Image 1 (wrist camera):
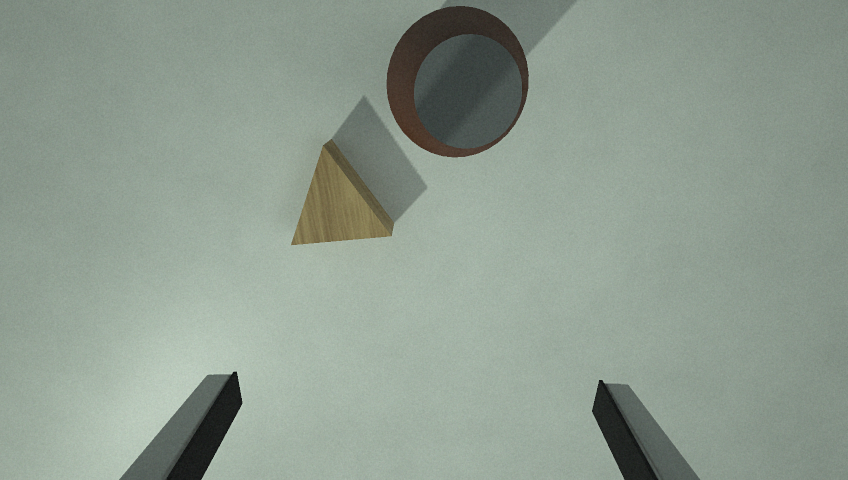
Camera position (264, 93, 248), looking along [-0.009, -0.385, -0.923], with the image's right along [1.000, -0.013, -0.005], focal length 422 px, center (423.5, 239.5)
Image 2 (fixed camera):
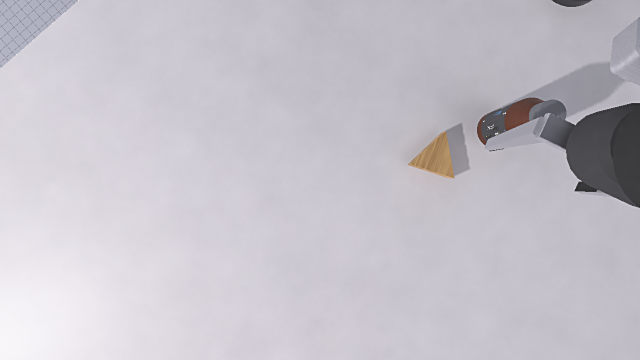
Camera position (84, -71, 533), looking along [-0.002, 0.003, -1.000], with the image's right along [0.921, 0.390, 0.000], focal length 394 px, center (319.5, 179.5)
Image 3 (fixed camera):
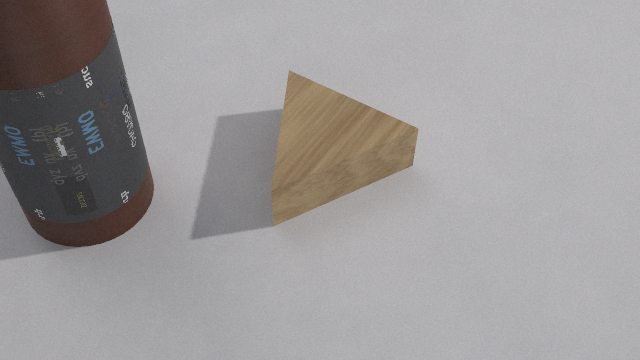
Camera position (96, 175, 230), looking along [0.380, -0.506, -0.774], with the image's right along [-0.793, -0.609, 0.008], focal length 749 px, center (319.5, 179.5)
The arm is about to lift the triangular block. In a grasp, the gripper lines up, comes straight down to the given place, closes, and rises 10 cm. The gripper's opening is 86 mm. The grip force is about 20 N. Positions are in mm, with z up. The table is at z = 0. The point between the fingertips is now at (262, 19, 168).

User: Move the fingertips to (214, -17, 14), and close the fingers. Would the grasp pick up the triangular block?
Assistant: No

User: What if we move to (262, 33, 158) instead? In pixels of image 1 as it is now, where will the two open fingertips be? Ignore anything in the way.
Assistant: (245, 318) and (589, 326)

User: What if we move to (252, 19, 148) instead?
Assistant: (234, 339) and (536, 346)
